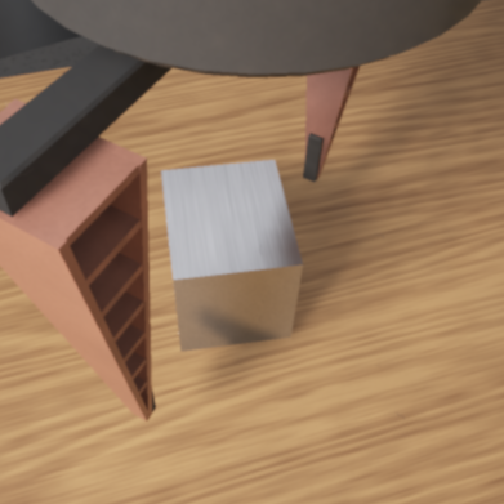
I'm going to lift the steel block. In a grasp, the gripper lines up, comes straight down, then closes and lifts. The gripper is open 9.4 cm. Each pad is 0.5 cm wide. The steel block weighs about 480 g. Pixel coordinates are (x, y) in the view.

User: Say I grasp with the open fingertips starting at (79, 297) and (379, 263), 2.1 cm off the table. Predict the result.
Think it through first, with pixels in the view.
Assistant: Way in: clear.
The fingers overlap it by 2.0 cm from their tips.
Width at the pads: 3.5 cm
Once gripped, the pads press on it head-on.
Weight: about 480 g
Center of mass: (227, 256), 0.9 cm horizontally from the middle of where it's gripped
The pads can hold that.
Answer: It's held firmly, and lifts cleanly.
